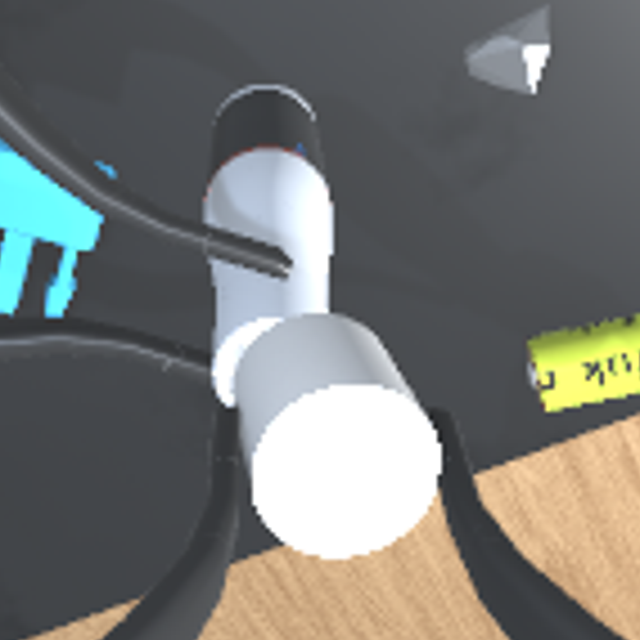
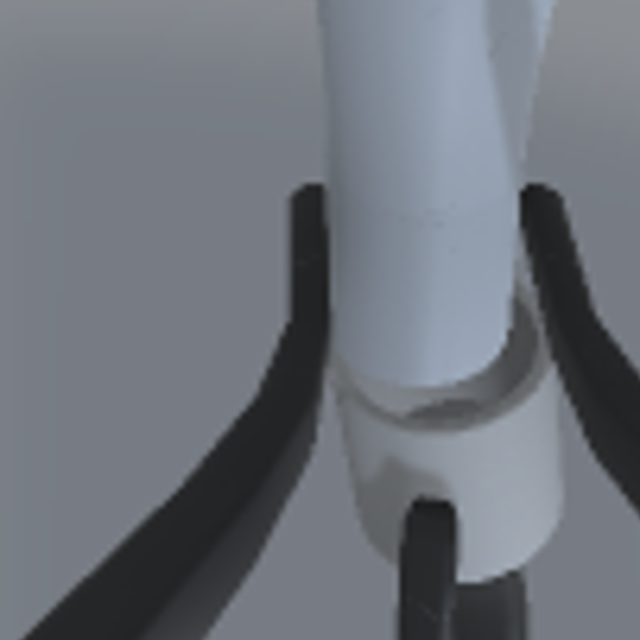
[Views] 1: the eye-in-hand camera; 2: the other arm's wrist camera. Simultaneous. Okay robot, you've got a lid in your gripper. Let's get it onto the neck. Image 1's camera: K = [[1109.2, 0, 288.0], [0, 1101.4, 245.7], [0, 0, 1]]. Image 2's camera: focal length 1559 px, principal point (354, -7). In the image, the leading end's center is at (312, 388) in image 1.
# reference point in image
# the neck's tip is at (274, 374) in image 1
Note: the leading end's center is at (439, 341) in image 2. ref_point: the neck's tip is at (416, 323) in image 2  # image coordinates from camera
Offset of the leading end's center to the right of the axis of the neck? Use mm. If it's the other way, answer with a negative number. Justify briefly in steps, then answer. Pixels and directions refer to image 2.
Leading end at (439, 341), neck at (416, 323)
Gap along the axis ≈ 5.9 mm
Pushed straight on, it lands at (443, 292)
Its miss has a component of 25.2 px to the right
Scale that way ≈ 11.44 px/mm
Offset = 25.2 / 11.44 = 2.2 mm
Final answer: 2.2
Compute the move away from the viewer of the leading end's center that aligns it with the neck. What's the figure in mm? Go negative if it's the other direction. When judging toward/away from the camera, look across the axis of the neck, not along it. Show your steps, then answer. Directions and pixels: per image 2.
Image 2: leading end at (439, 341), neck at (416, 323)
Image 1: leading end at (312, 388), neck at (274, 374)
Let g be the gap along the axis, d the offset away from image 2's camera, and s the offset to the right in image 2
s ≈ 2.2 mm
In image 2 it looks 1.5 mm out along the axis: 0.74 g - 0.67 d + 0.01 s = 1.5
In image 1 it looks 4.6 mm across the axis (right is positive): 0.97 d + 0.23 s = 4.6
Solving: g = 5.8 mm, d = 4.2 mm
Final answer: -4.2
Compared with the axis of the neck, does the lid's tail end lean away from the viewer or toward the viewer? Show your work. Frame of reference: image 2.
Leading end at (439, 341)
20 mm back along its center line: (457, 482)
If it were straight, that would be at (430, 496)
The difference has a component of 14.9 px away from the viewer
At about 7.95 px/mm, that's 14.9 / 7.95 = 1.9 mm
Its tail end leans asin(1.9 / 20) = 5° that way, so its leading end points toward the viewer
Final answer: Away
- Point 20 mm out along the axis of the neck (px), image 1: (277, 464)
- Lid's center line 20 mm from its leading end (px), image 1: (344, 465)
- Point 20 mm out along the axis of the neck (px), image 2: (407, 486)
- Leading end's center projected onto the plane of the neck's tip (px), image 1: (310, 364)
